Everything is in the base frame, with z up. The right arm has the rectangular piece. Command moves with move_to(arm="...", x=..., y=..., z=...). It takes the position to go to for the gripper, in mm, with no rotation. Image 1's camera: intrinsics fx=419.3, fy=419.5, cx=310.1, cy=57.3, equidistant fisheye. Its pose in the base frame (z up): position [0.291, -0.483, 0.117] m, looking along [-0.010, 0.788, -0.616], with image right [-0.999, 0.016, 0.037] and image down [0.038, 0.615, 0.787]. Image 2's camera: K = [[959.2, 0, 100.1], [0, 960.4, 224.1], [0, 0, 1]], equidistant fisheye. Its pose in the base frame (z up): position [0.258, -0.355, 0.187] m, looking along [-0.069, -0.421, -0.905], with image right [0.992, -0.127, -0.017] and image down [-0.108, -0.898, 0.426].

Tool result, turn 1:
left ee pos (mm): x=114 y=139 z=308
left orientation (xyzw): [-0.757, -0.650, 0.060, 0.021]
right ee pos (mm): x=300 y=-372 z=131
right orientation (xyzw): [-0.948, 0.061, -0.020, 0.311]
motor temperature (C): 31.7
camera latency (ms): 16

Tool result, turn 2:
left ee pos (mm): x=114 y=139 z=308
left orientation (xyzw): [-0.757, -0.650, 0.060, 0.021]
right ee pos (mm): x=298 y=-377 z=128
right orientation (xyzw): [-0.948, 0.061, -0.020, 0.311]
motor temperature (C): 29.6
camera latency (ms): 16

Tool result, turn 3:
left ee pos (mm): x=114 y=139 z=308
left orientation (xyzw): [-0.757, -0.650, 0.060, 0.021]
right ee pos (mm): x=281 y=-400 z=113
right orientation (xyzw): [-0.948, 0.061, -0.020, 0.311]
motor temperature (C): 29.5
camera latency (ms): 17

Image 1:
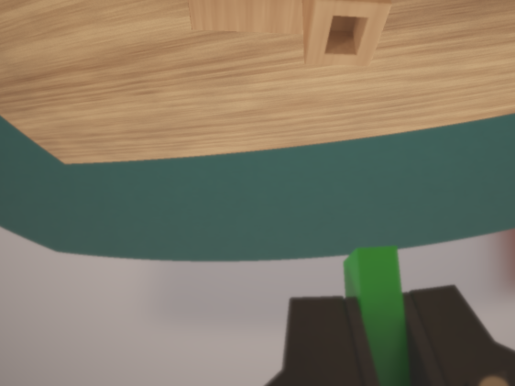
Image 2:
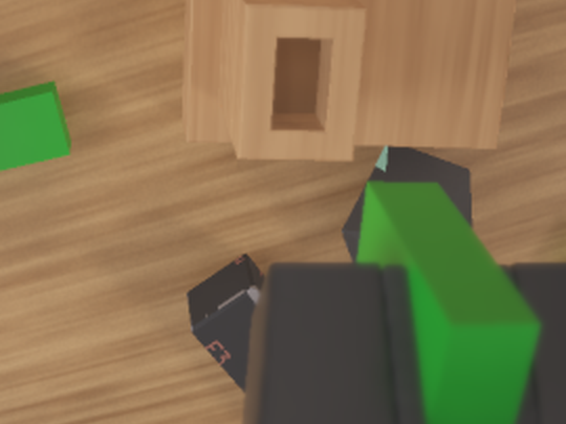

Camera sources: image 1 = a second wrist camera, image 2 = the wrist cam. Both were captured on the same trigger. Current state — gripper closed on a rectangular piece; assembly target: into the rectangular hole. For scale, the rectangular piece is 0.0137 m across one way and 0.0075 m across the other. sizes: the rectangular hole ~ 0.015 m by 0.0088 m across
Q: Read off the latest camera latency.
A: 17 ms
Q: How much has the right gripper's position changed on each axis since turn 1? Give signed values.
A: x=-19 y=-28 z=-18
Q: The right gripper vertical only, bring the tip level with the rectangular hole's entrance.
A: move_to(arm="right", x=281, y=-400, z=58)
